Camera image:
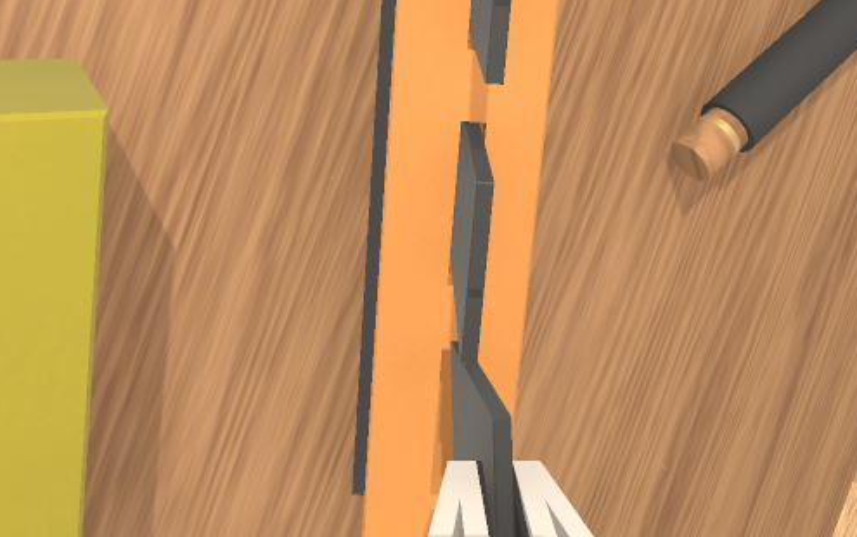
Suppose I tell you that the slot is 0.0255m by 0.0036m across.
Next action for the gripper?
Tilt the held memory card's back end 7 degrees left and 19 degrees to the far side, pivoting on its leading end. Twist it 4 degrees clockwise, as seen from its back end. Shift the held memory card 1.7 mm left and 3.5 mm to the far side. Then push it straight in.
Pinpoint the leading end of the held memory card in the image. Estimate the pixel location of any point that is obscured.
(459, 426)
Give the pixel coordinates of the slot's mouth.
(447, 424)
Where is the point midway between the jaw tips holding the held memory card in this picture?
(494, 480)
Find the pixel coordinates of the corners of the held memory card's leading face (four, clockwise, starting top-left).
(450, 340), (464, 340), (468, 514), (454, 515)
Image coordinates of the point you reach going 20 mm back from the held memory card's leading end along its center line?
(484, 487)
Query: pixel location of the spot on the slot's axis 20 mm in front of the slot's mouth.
(454, 534)
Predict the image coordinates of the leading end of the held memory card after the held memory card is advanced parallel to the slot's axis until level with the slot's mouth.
(457, 403)
